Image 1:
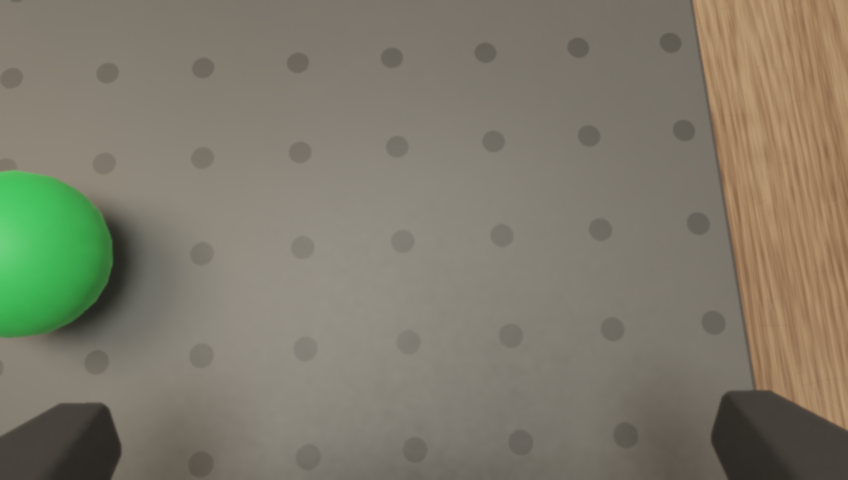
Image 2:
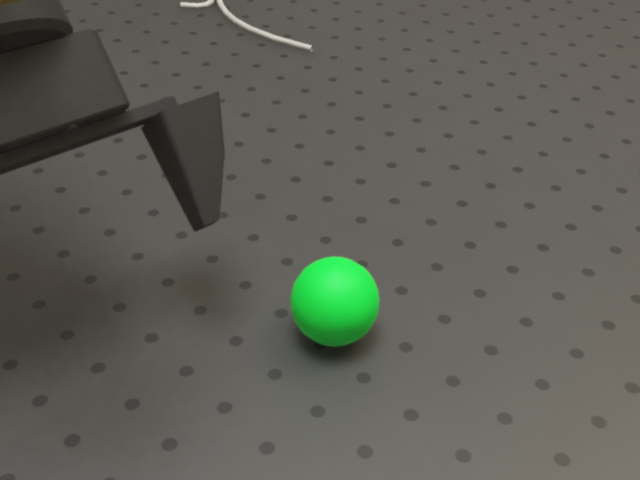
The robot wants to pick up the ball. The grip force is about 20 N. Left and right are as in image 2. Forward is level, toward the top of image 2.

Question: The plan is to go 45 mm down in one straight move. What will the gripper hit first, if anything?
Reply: Nothing
